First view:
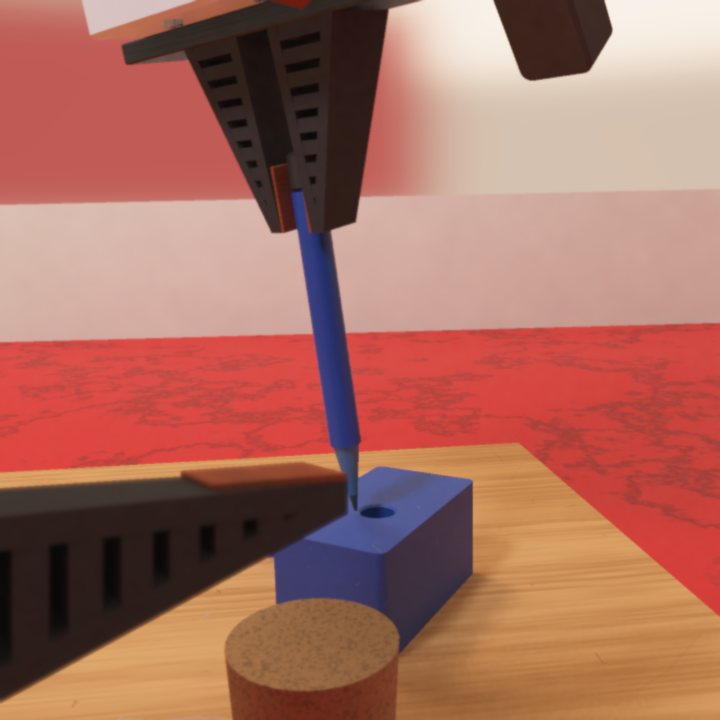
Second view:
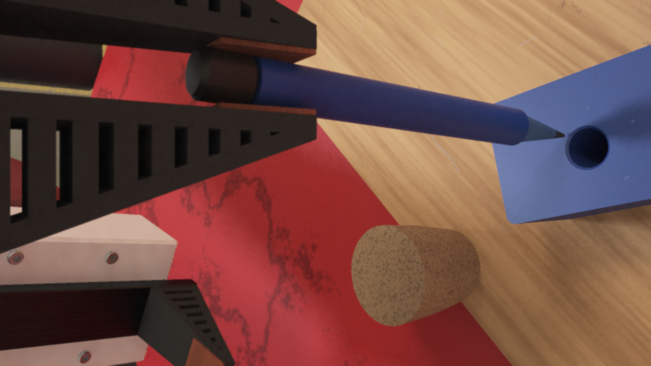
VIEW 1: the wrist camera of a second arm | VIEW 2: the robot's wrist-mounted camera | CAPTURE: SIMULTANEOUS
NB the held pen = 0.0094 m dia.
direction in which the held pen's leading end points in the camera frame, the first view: [0.14, 0.97, 0.22]
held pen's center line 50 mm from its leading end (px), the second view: (431,113)
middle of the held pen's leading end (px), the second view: (563,135)
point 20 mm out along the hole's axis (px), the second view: (549,144)
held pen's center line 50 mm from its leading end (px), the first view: (331,349)
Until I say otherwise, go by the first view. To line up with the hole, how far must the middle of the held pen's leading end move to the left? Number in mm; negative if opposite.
-6.6
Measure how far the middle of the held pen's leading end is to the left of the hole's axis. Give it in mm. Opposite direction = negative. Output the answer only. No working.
6.6
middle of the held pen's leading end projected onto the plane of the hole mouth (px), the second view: (565,135)
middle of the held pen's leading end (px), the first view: (355,510)
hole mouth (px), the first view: (377,511)
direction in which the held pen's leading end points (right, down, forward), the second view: [0.82, 0.05, 0.57]
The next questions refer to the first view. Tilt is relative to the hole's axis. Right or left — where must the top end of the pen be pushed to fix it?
It must be pushed to the right.
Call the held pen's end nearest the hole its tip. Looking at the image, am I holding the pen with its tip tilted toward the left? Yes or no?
No
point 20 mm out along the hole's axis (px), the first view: (376,447)
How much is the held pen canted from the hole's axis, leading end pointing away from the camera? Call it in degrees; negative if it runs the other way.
2.6
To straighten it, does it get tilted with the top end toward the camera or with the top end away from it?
Top away
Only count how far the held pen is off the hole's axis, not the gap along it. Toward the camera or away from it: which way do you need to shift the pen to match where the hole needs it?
Away
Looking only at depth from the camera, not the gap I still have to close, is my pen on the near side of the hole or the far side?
It's on the near side.
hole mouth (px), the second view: (586,147)
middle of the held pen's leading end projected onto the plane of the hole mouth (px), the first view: (355,514)
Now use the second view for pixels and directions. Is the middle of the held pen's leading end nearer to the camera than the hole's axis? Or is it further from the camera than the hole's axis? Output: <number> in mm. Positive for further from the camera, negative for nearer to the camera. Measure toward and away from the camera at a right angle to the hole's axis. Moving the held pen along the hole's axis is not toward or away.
6.3
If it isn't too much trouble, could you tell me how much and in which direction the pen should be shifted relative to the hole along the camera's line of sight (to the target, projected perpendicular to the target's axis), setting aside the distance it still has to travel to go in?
6.3 mm toward the camera
